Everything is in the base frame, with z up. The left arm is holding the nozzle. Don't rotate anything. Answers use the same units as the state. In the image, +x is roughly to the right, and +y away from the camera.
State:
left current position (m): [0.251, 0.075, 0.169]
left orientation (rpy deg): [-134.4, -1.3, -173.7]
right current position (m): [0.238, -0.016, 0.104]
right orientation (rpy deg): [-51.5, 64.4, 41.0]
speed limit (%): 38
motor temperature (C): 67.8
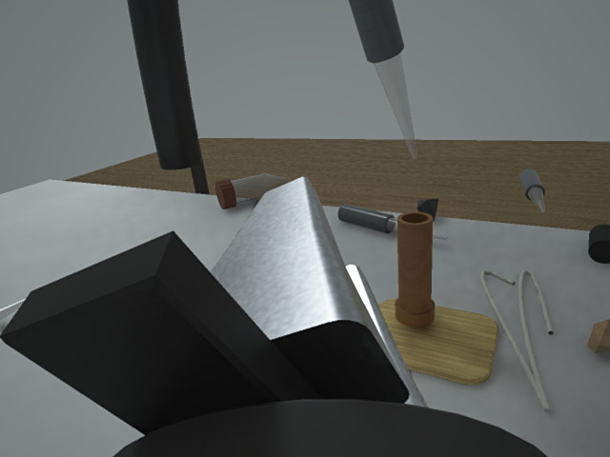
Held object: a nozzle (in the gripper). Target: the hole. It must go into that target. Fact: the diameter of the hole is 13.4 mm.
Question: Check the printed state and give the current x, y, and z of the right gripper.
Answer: [0.238, -0.016, 0.104]

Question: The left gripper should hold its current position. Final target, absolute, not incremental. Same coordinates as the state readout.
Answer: [0.251, 0.075, 0.169]
